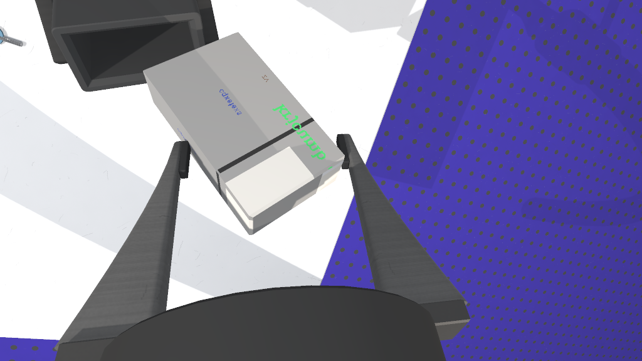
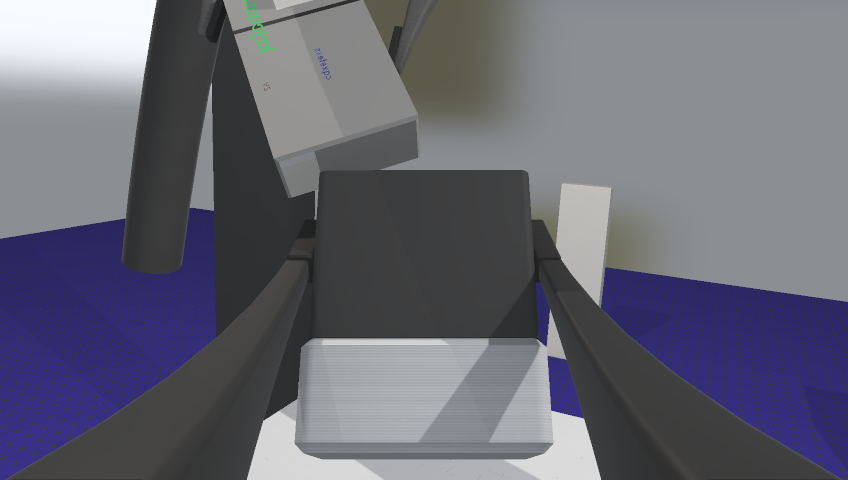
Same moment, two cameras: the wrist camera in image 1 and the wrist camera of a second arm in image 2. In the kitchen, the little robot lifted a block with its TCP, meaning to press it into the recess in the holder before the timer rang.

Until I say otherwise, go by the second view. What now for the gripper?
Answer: Swing the block's tail end 20 degrees right and 10 degrees closer to the camera, pivoting on its tip. Shift the block 19.4 mm right and 1.5 mm closer to the camera. Then slide it straight in.
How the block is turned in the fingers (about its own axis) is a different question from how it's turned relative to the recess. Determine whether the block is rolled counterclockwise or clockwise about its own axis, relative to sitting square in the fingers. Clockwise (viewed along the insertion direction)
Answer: Clockwise
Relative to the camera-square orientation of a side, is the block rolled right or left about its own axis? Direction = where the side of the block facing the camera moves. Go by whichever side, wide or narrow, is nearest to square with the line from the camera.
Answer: Right
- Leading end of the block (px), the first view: (194, 65)
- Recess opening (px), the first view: (139, 54)
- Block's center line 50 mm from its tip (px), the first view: (267, 158)
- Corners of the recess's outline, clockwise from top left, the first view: (68, 38), (190, 24), (199, 67), (91, 83)
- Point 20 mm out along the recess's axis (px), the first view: (144, 88)
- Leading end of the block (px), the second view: (352, 159)
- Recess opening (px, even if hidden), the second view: (423, 195)
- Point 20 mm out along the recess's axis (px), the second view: (423, 130)
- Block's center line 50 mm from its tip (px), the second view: (304, 37)
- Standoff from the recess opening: 10.9 mm
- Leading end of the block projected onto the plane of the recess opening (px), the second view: (350, 196)
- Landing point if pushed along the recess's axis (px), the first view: (190, 48)
